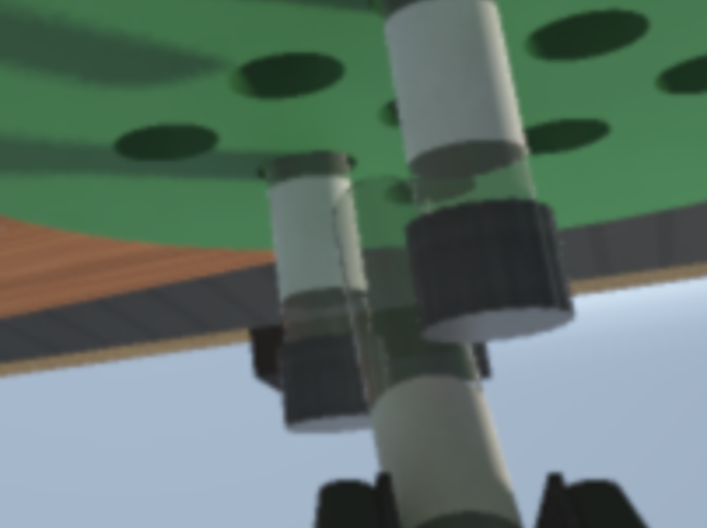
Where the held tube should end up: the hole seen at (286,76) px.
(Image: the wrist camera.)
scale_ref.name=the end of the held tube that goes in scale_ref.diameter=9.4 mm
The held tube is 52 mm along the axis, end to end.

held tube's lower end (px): [379, 209]
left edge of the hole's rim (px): [227, 84]
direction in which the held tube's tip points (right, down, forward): [0.00, -0.53, 0.85]
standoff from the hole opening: 12 mm
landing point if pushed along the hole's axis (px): [360, 90]
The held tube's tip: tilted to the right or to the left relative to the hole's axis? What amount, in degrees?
left, 2°
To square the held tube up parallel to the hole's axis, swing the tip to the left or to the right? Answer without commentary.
right
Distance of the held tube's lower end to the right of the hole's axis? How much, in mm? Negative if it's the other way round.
7
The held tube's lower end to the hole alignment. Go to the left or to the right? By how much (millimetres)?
left, 7 mm
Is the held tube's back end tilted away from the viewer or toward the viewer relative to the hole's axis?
toward
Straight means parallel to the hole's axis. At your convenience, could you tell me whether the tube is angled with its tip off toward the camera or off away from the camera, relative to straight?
Away
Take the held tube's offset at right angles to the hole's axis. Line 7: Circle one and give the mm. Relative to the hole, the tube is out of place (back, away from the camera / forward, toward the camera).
Back, away from the camera, 6 mm
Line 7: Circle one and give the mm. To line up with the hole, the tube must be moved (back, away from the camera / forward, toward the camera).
Forward, toward the camera, 6 mm
